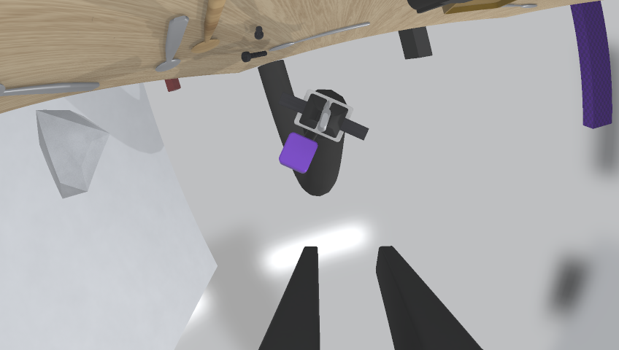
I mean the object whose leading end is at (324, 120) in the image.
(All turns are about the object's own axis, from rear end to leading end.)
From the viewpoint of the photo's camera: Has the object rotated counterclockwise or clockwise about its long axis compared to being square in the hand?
Counterclockwise
